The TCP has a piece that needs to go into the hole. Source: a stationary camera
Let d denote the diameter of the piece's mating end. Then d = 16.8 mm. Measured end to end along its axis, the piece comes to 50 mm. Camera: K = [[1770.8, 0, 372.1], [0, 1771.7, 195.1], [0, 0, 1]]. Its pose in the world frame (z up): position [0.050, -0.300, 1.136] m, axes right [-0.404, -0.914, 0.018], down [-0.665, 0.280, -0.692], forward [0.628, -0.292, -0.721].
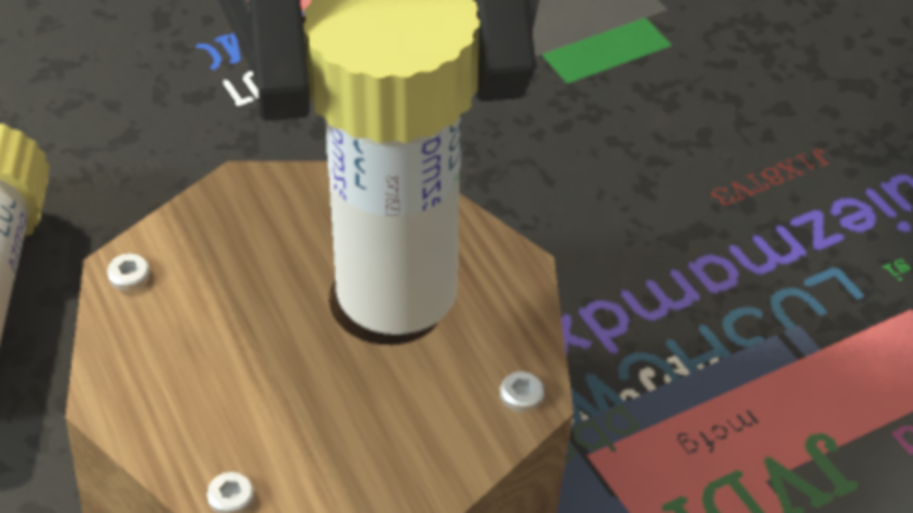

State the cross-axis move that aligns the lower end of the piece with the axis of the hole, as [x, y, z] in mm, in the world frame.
[11.2, -4.0, 0.0]

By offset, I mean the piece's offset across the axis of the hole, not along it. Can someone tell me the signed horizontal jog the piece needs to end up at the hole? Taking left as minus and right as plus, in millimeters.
-1 mm

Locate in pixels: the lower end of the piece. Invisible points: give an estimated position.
(397, 291)

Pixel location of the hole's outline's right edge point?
(447, 301)

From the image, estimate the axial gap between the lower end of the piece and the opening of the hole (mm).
16 mm

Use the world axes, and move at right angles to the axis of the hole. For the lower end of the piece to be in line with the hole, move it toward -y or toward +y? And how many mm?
-y, 4 mm

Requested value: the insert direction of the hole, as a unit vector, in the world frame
[0.00, 0.00, -1.00]

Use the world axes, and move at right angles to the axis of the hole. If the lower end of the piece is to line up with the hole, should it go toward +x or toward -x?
+x

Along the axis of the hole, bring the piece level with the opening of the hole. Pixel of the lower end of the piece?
(394, 361)

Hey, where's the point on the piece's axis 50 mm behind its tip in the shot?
(390, 19)

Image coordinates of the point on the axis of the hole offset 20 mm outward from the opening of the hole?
(391, 207)

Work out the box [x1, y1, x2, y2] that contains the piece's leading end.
[343, 250, 451, 333]

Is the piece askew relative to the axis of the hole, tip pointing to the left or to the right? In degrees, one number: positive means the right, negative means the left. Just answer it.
2

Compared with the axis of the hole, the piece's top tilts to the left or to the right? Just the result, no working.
Left

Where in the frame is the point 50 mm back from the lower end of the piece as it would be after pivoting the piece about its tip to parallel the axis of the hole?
(409, 15)

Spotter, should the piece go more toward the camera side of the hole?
No

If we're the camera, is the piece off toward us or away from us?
toward us

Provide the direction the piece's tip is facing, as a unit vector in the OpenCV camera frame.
[0.03, 0.68, 0.73]
